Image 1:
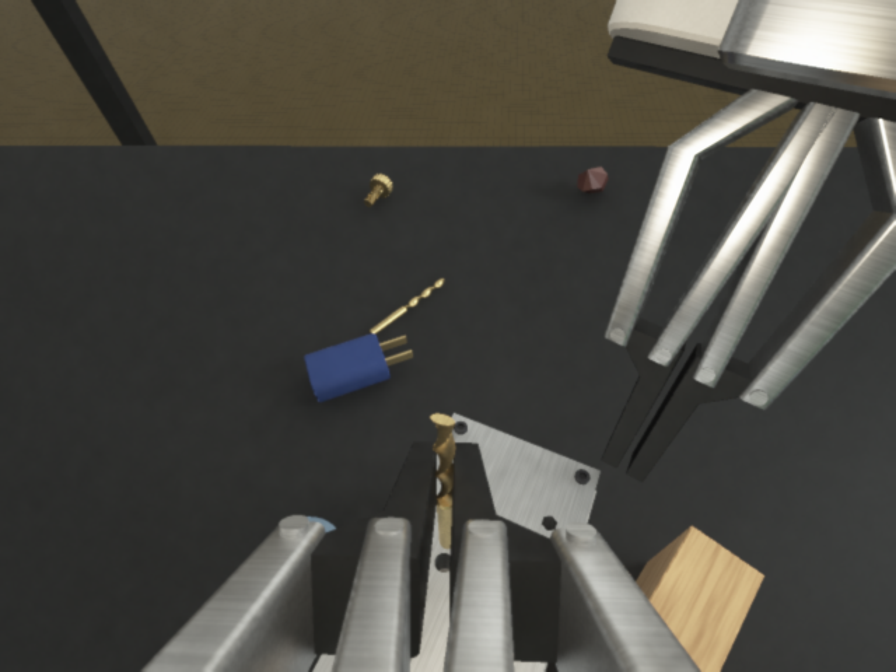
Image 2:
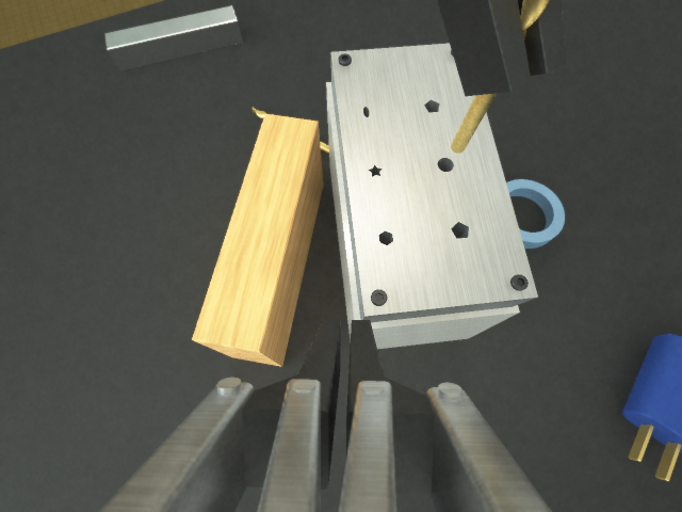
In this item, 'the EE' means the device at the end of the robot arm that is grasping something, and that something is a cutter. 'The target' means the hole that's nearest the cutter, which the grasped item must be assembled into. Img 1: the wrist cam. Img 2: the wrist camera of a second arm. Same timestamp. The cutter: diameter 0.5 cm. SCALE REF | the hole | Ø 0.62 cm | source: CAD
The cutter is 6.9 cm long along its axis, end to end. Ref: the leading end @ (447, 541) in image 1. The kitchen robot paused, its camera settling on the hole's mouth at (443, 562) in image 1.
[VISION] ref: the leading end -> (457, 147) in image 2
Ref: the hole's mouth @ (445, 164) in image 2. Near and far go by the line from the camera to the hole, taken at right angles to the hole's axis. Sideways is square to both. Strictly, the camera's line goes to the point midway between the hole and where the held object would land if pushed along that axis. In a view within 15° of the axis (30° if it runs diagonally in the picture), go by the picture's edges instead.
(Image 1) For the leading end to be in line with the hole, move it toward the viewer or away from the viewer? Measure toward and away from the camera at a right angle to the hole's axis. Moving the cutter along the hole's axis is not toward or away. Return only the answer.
Toward
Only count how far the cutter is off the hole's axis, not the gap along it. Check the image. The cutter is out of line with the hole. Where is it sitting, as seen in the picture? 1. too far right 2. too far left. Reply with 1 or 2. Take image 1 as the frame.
1
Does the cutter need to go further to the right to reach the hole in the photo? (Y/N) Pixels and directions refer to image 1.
N
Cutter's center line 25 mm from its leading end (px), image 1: (446, 508)
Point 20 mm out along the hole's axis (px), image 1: (442, 541)
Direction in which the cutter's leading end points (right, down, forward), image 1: [0.02, 0.65, 0.76]
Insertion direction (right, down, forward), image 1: [0.02, 0.65, 0.76]
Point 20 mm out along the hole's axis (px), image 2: (462, 133)
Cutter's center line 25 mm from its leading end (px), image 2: (484, 97)
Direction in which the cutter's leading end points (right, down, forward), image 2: [-0.01, 0.32, 0.95]
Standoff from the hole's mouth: 14.9 mm
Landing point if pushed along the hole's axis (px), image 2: (445, 170)
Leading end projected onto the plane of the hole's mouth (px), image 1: (448, 556)
